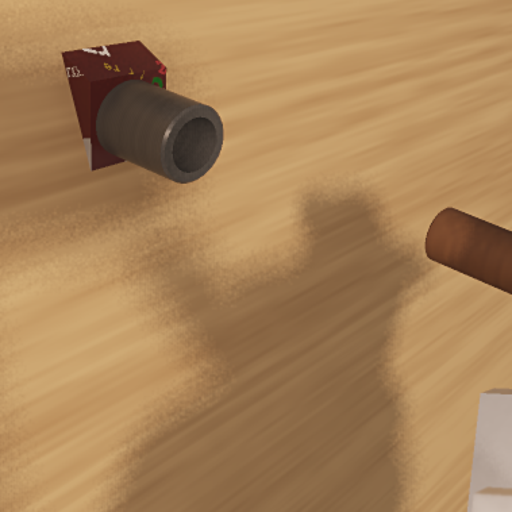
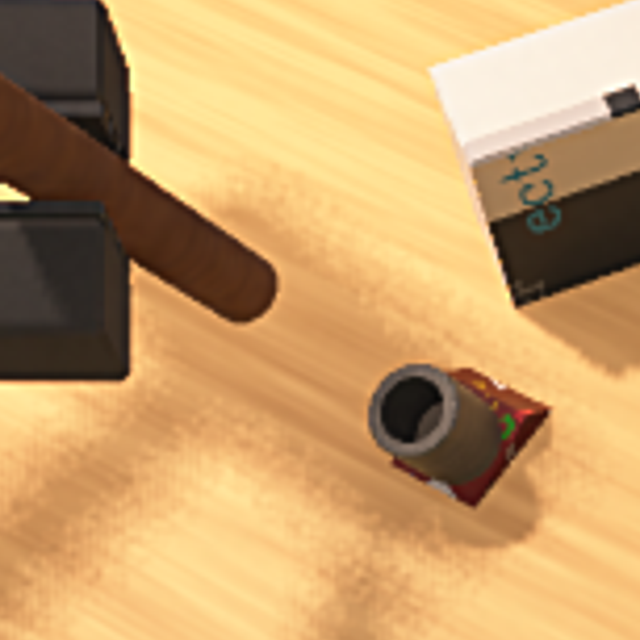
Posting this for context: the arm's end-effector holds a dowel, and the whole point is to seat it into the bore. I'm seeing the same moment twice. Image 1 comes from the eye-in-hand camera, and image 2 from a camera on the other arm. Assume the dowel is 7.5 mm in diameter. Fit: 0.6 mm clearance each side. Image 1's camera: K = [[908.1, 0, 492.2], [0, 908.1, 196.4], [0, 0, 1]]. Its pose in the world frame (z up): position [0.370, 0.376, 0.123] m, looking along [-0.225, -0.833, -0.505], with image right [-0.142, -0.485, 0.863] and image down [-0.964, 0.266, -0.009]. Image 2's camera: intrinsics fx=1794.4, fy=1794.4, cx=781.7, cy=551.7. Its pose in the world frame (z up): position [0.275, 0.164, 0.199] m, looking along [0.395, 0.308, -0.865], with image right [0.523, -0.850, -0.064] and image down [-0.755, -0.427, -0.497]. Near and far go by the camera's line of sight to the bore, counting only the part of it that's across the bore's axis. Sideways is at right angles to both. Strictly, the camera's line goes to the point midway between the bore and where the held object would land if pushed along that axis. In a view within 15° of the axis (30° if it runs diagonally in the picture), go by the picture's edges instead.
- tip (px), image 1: (439, 232)
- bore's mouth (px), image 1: (195, 145)
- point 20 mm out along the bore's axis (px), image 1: (297, 187)
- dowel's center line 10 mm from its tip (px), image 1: (504, 259)
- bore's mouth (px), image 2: (411, 409)
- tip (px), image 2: (247, 290)
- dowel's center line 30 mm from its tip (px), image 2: (64, 170)
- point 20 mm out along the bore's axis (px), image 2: (336, 360)
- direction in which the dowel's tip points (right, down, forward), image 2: [0.25, 0.21, 0.94]
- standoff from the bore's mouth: 43 mm
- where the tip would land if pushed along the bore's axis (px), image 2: (425, 408)
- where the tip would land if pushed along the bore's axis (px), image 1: (203, 137)
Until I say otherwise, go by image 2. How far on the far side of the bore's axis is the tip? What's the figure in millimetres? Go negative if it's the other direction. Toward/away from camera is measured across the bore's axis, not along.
-2
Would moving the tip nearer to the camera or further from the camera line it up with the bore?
further
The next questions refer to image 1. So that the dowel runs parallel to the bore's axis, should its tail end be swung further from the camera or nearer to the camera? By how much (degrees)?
further, 1°
